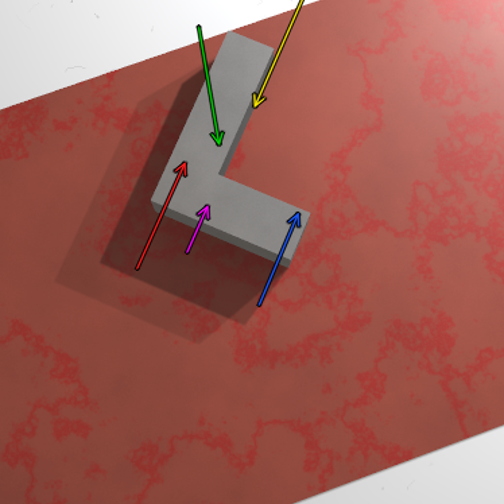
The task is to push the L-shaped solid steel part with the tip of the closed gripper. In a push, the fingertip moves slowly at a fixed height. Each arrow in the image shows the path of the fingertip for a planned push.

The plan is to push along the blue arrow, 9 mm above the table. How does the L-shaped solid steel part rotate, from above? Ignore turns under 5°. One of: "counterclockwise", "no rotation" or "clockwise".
counterclockwise
